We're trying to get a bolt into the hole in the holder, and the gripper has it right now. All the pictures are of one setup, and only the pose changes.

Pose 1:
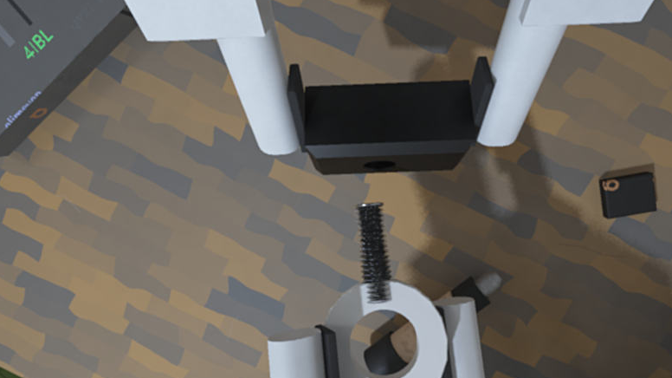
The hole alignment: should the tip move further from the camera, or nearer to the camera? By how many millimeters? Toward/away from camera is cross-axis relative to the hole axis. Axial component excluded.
2 mm further

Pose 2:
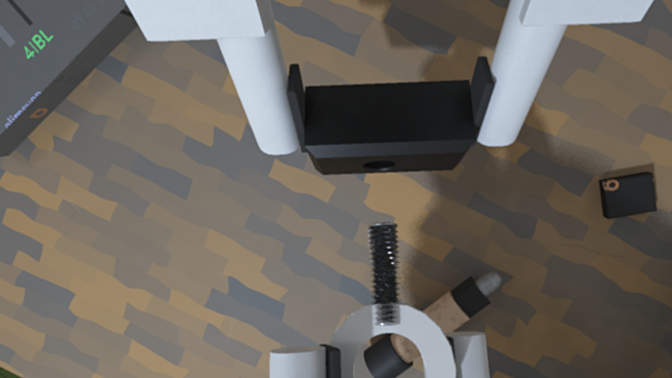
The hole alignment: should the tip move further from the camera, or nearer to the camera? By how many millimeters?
0 mm

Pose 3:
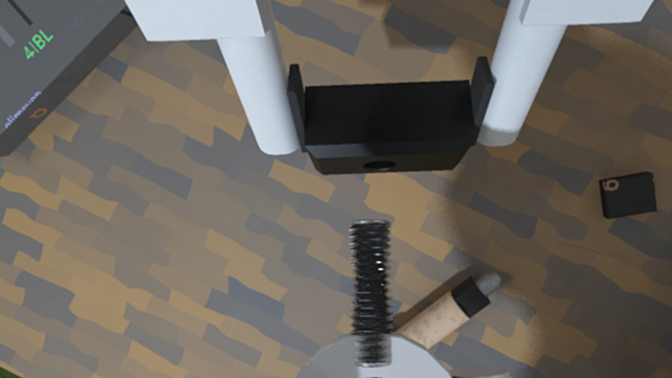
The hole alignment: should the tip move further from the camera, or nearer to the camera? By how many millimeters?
29 mm further

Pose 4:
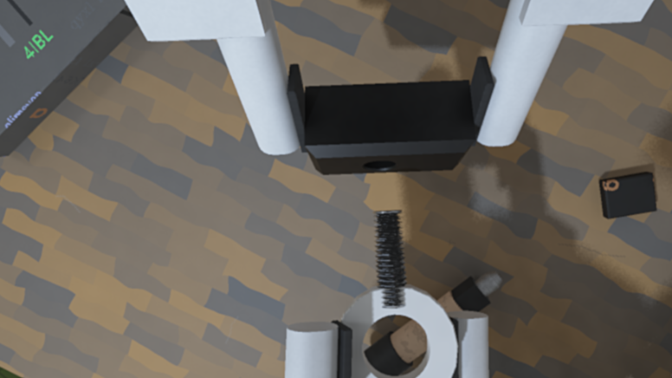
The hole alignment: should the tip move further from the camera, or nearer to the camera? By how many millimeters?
0 mm

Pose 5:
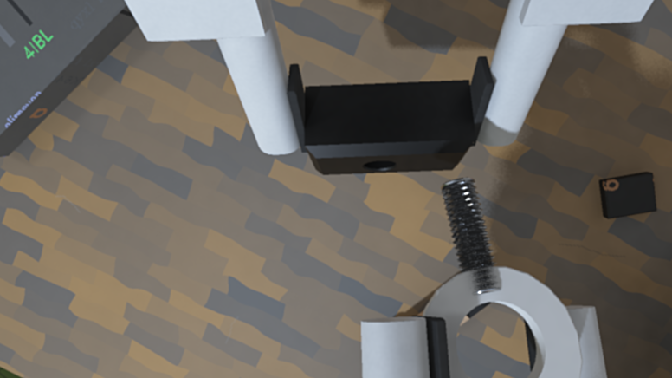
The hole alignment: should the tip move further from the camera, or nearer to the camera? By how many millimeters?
13 mm further

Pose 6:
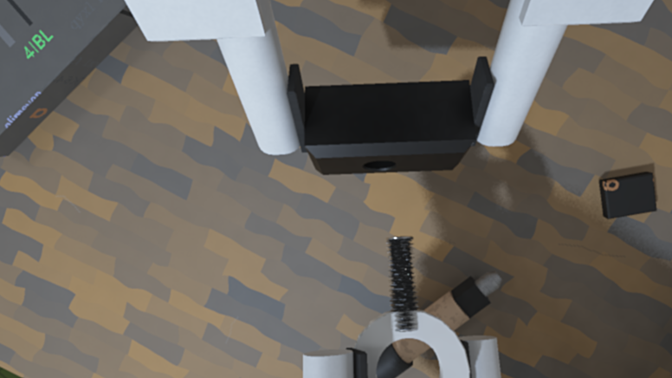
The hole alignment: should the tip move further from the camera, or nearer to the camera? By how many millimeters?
9 mm nearer

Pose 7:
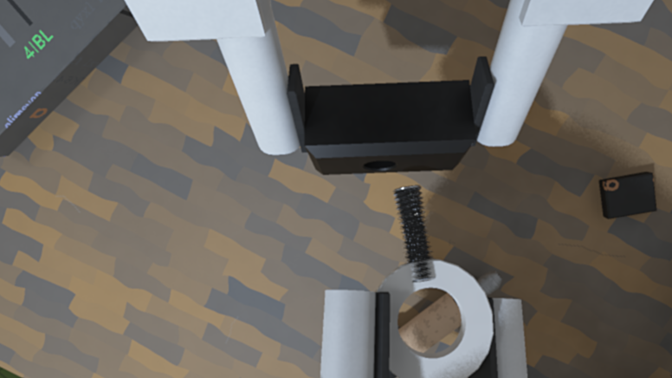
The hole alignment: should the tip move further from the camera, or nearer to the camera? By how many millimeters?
2 mm nearer

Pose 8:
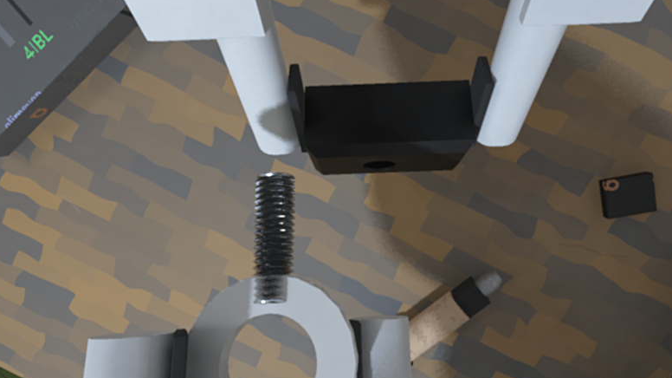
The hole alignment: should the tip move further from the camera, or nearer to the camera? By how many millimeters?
24 mm further
